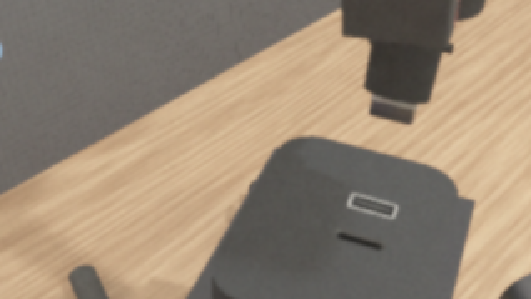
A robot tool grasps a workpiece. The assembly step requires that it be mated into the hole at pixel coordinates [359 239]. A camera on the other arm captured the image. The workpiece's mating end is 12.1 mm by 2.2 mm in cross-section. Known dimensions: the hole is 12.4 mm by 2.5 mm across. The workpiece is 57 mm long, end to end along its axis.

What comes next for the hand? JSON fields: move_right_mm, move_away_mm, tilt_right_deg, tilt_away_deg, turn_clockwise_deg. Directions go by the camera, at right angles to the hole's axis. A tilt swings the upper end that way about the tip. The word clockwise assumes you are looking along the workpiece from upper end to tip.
{"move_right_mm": -1.2, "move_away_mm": -21.0, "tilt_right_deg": 0, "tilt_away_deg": 0, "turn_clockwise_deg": 0}
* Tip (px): (390, 118)
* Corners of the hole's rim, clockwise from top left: (338, 229), (383, 242), (381, 249), (336, 235)
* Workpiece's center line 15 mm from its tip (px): (401, 68)
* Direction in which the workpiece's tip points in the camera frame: [-0.02, 0.69, 0.73]
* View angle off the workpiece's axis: 54.7 degrees
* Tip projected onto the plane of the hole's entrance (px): (375, 189)
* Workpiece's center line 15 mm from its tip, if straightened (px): (401, 68)
